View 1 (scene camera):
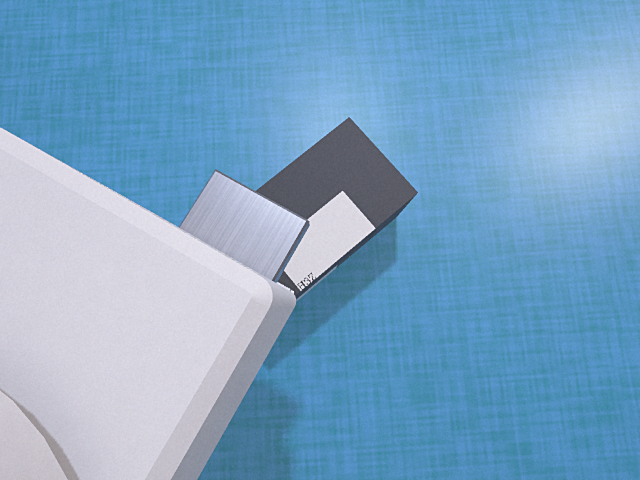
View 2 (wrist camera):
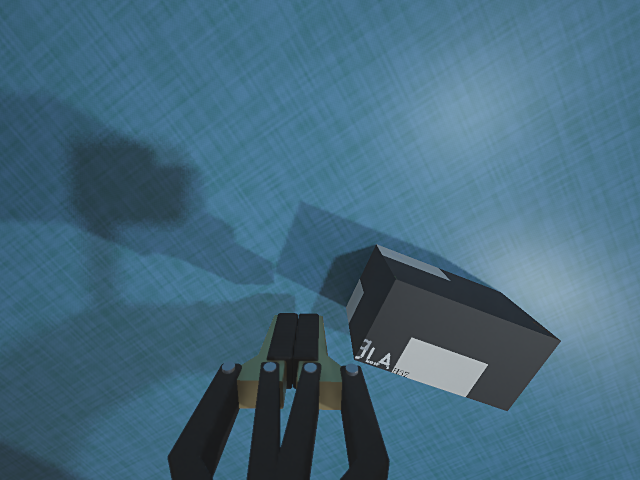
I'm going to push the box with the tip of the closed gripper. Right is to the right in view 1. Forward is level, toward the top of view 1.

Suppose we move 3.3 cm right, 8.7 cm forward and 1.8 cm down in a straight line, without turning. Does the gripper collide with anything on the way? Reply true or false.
true
